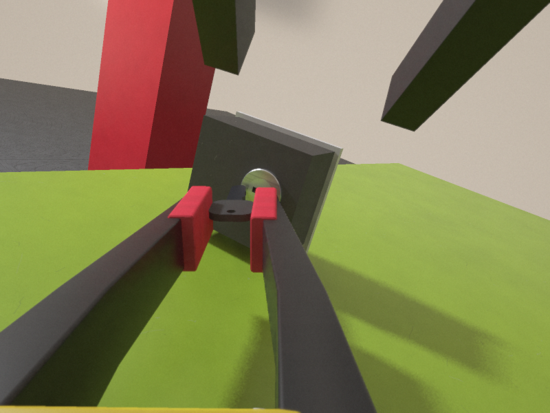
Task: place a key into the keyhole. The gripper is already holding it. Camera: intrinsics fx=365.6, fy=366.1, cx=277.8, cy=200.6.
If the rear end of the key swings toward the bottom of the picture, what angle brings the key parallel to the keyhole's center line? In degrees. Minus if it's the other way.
-15

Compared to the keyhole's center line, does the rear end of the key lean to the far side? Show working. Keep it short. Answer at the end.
Leading end at (240, 187)
30 mm back along its center line: (234, 204)
If it were straight, that would be at (207, 195)
The difference has a component of 19.5 px to the near side
At about 1.73 px/mm, that's 19.5 / 1.73 = 11.3 mm
Its rear end leans asin(11.3 / 30) = 22° that way, so its leading end points to the far side
Answer: no

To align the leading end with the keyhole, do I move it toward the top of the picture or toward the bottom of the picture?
down

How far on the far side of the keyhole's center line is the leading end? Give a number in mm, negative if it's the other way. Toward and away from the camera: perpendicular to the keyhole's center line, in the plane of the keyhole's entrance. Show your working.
Leading end at (240, 187), keyhole at (259, 192)
Gap along the axis ≈ 0.9 mm
Pushed straight in, it lands at (241, 186)
Its miss has a component of 16.2 px to the far side
Scale that way ≈ 1.58 px/mm
Offset = 16.2 / 1.58 = 10.3 mm
Answer: +10.3

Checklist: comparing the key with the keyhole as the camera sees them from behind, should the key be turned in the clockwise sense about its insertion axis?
Yes

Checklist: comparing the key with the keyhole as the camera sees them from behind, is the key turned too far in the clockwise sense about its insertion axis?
No
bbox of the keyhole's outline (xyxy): [251, 186, 268, 198]
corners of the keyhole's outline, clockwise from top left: (253, 186), (268, 193), (266, 198), (251, 191)
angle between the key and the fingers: 0°
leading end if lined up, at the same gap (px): (259, 192)
